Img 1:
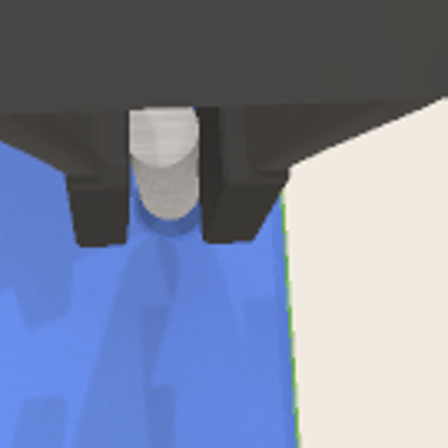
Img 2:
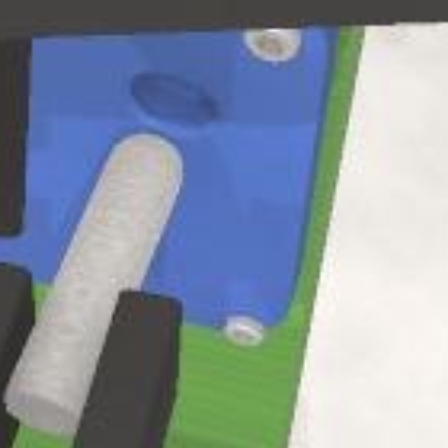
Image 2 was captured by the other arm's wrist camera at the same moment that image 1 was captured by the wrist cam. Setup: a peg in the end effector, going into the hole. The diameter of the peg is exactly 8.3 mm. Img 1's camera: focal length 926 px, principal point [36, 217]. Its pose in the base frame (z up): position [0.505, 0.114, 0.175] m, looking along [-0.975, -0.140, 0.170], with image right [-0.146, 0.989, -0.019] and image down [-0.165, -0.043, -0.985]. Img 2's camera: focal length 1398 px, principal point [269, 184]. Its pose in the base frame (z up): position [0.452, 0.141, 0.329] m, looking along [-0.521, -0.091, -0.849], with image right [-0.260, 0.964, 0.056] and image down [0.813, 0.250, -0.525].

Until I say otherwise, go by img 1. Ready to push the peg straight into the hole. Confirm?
Yes. It's lined up and straight, so slide it straight in.
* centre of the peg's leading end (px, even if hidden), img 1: [170, 196]
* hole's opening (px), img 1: [171, 202]
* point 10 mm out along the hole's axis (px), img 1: [171, 189]
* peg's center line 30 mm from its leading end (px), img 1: [162, 139]
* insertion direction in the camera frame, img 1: [0.15, 0.17, 0.98]
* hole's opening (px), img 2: [171, 106]
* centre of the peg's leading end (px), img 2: [157, 142]
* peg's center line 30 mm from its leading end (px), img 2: [57, 379]
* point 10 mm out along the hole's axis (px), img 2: [144, 179]
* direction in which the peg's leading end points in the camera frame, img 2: [0.28, -0.79, 0.54]
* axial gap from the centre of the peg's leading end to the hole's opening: 5.0 mm
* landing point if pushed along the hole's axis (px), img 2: [170, 106]
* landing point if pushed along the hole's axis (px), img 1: [170, 202]
